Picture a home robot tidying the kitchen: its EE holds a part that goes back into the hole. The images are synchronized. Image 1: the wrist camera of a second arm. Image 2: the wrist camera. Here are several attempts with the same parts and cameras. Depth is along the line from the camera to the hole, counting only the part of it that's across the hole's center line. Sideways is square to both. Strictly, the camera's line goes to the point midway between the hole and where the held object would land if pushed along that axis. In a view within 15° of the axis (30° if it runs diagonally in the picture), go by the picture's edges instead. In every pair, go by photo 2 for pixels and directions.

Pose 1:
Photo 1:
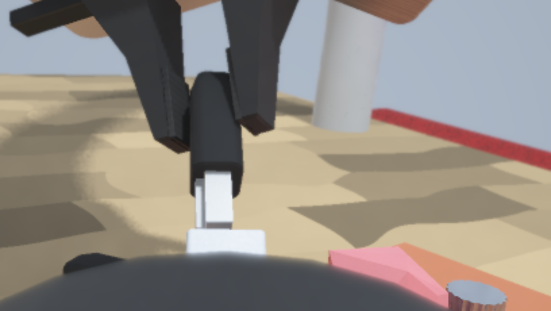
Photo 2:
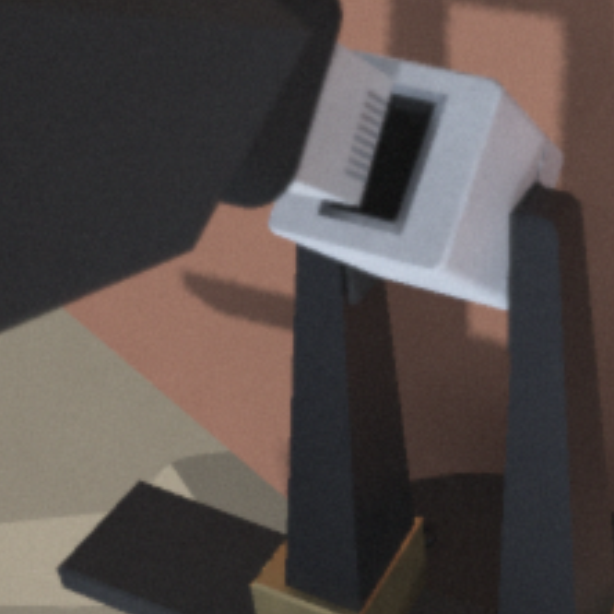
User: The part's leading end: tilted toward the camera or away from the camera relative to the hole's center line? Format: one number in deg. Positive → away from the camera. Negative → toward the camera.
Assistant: -0.5
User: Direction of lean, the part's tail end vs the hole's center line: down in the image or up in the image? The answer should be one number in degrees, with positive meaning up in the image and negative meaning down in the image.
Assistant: -3.6
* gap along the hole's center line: 4.6 mm

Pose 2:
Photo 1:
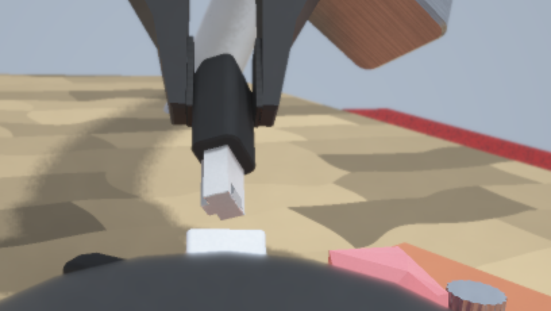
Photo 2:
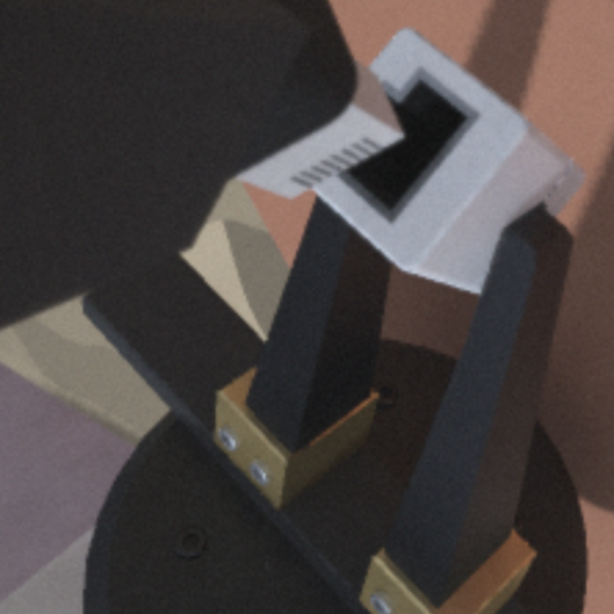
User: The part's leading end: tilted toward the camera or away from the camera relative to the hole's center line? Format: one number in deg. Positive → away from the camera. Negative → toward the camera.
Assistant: 0.0
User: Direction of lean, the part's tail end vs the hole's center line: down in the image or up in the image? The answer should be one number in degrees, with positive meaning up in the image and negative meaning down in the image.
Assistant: 0.0
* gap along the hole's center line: 10.9 mm

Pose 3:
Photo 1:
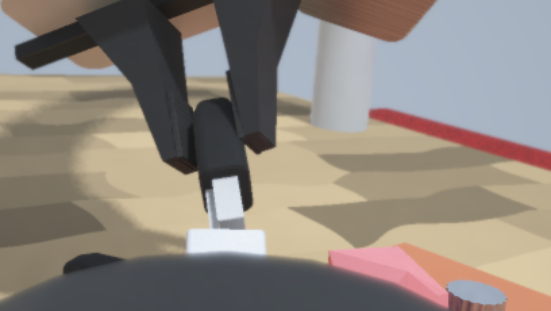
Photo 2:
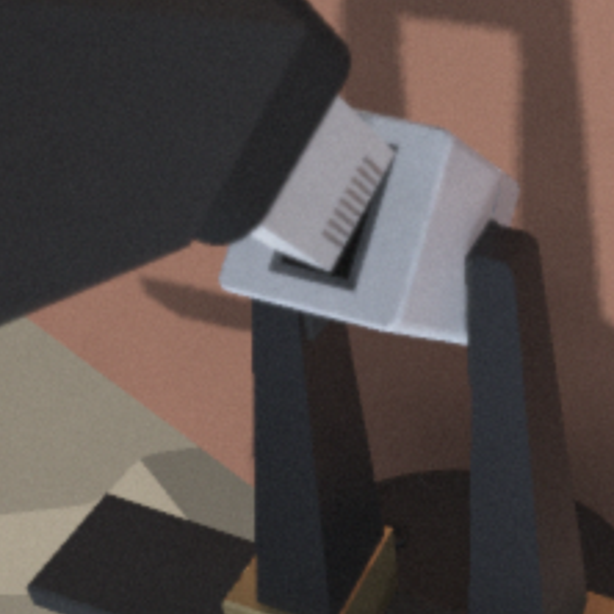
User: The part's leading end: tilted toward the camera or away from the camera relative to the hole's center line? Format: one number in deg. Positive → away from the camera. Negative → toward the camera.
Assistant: -6.8
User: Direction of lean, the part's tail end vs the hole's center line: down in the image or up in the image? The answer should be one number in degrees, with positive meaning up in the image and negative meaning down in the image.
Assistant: 9.3
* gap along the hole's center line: 4.6 mm

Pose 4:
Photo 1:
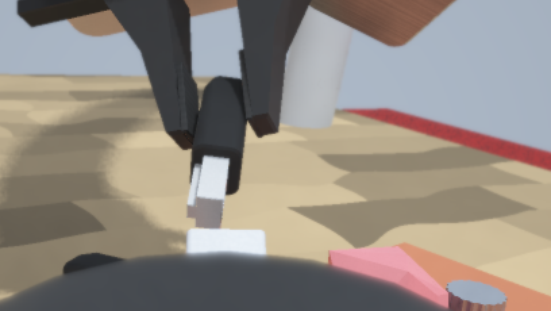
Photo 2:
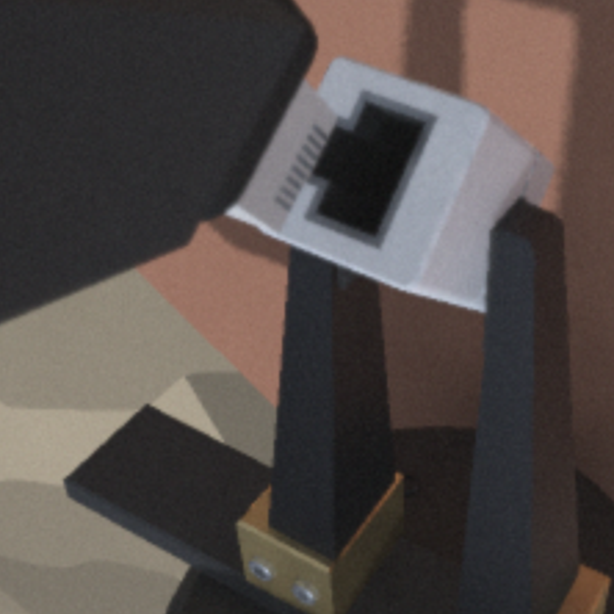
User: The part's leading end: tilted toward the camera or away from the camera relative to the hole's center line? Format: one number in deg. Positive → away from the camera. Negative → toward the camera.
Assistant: 6.1
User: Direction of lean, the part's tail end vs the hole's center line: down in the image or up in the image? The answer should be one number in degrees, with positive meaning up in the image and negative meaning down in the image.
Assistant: 8.3
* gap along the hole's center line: 8.4 mm
